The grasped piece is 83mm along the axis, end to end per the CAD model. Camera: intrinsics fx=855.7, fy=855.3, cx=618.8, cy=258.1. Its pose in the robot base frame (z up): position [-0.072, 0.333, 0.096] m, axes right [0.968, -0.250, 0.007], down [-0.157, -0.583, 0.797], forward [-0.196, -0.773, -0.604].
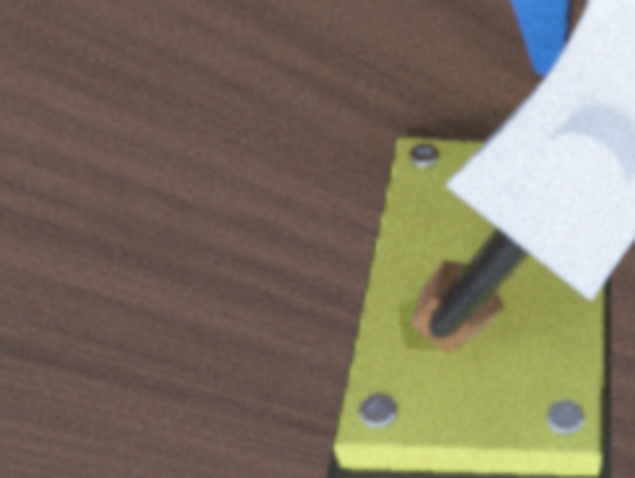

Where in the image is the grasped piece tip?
(444, 320)
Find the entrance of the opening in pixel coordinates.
(437, 319)
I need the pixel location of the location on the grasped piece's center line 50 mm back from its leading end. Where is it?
(622, 114)
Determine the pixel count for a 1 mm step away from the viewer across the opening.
5.3
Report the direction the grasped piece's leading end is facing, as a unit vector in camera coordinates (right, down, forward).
[-0.54, 0.51, 0.67]
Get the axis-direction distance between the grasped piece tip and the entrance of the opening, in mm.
5.0 mm
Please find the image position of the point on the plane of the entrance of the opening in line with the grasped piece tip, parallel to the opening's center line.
(446, 337)
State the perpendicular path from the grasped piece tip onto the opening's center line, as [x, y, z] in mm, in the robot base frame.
[-1.7, 0.6, -3.2]
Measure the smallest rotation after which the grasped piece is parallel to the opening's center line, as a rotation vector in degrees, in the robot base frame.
[0, 0, 27]
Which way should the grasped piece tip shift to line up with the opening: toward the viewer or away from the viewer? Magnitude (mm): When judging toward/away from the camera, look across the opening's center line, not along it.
Away, 3.5 mm
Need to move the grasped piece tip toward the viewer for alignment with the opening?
No
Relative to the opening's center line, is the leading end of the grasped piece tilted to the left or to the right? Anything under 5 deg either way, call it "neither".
Left
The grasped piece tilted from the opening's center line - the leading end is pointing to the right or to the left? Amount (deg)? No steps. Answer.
Left, 27 deg
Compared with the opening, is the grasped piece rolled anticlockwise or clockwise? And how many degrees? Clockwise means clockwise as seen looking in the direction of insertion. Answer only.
Clockwise, 24 deg
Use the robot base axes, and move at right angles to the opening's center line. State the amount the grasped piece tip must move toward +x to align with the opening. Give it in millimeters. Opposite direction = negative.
-1.7
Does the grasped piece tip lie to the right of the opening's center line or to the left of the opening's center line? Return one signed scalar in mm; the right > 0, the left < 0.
+1.1
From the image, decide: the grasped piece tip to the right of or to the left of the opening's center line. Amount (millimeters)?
Right, 1.1 mm
